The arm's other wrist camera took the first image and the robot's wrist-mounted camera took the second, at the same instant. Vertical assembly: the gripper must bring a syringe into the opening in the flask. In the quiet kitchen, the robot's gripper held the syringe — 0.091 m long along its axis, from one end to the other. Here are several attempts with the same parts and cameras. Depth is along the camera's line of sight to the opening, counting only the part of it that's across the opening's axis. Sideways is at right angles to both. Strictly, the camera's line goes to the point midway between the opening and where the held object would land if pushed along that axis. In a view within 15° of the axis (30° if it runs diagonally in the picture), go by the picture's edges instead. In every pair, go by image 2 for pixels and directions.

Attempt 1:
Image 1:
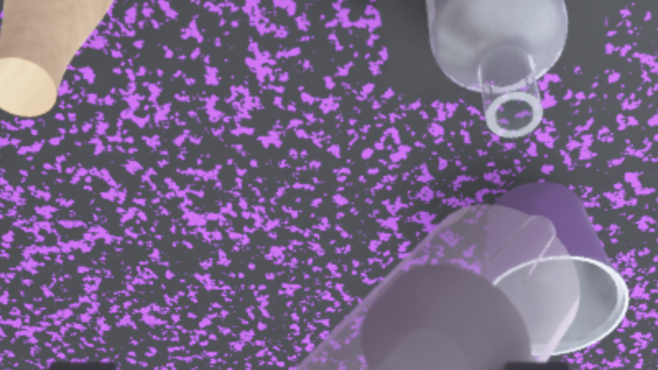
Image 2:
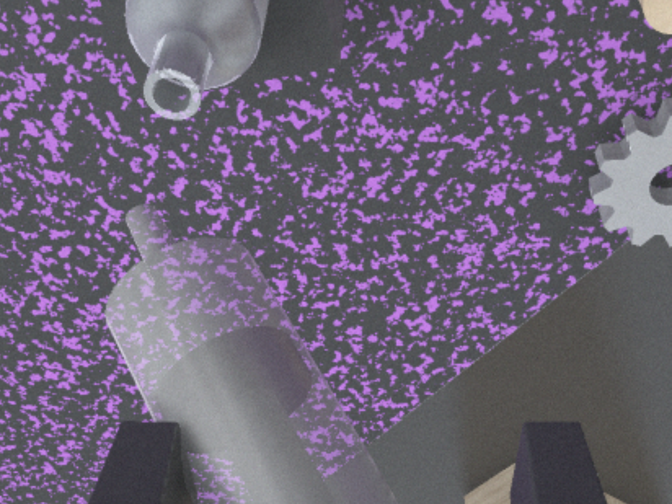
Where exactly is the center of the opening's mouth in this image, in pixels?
[172, 95]
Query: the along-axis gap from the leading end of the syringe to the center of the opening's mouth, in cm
3.08 cm

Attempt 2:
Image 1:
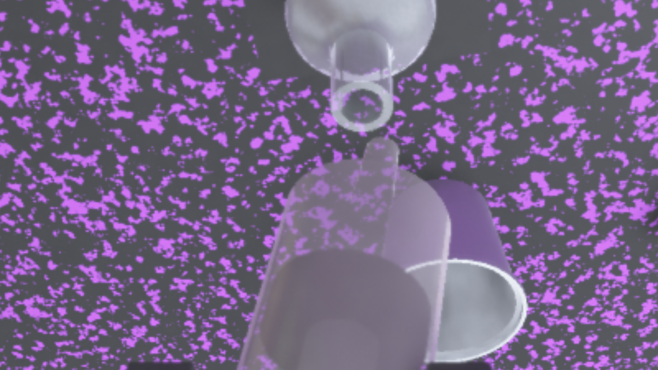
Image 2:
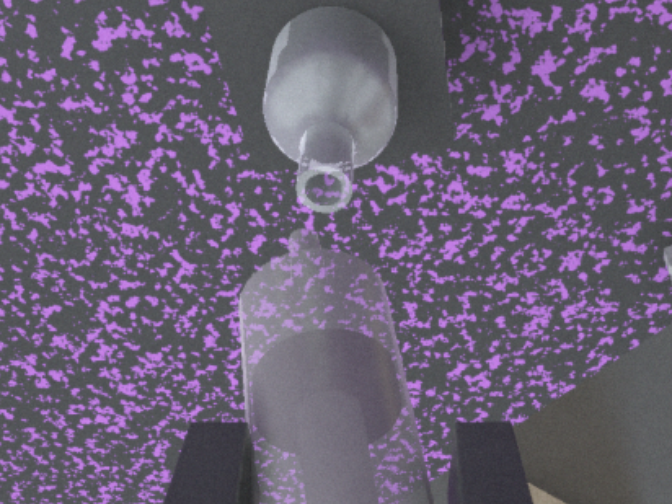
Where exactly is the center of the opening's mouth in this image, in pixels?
[324, 190]
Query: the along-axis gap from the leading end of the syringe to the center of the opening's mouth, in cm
1.19 cm

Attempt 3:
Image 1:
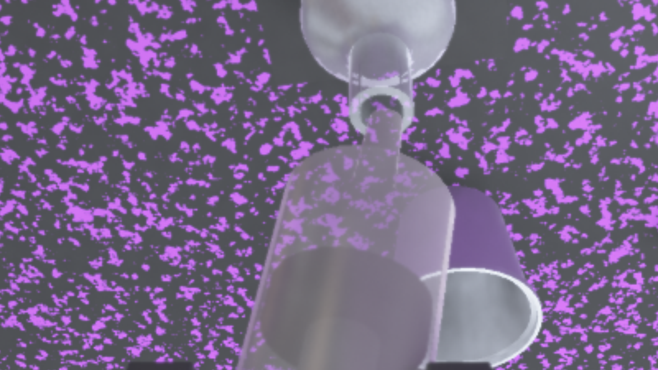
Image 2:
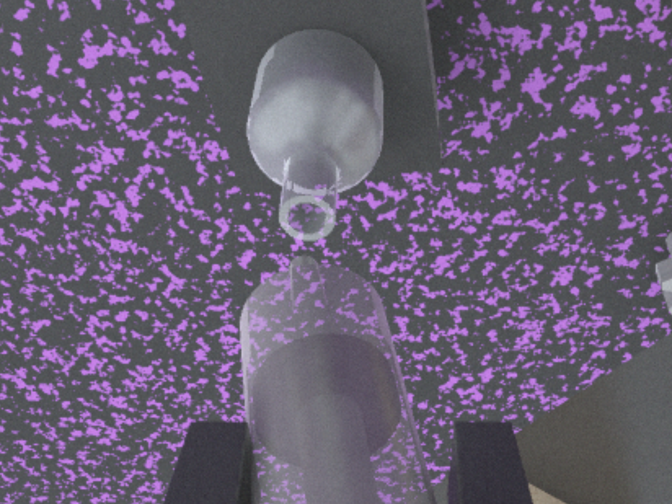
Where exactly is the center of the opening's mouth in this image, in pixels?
[307, 218]
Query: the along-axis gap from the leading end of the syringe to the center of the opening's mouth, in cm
0.76 cm

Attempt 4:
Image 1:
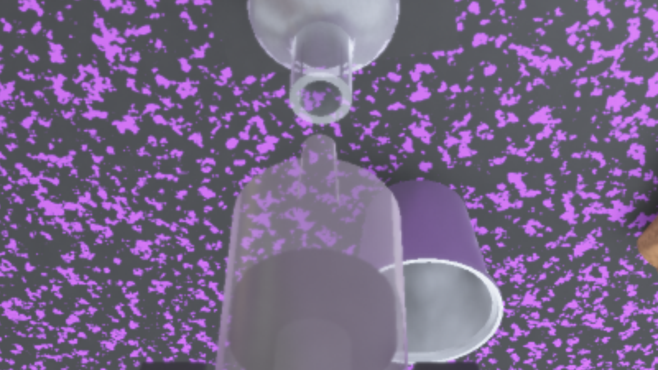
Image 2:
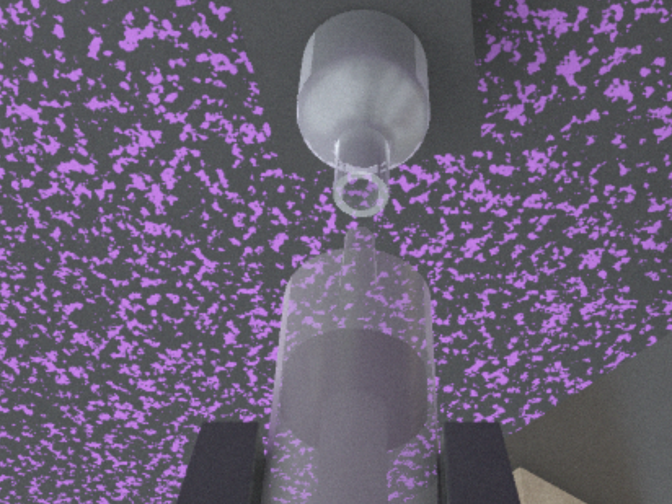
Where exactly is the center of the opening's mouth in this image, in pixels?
[361, 194]
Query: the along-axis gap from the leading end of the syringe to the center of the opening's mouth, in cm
1.18 cm

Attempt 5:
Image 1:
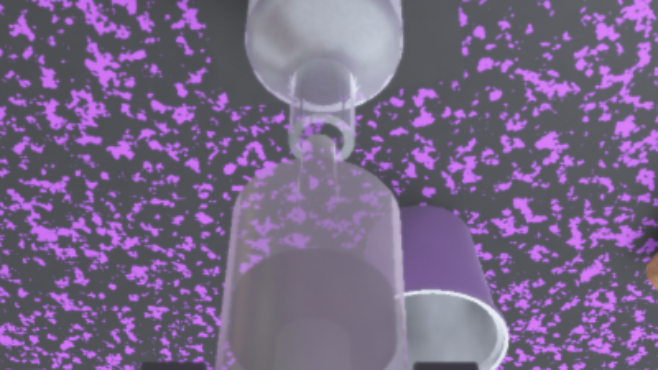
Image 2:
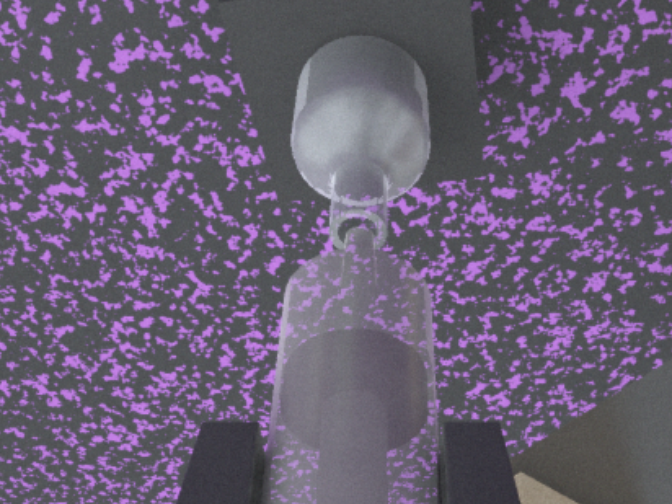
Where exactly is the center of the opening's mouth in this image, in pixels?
[358, 232]
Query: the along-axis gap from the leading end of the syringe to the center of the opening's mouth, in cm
0.14 cm
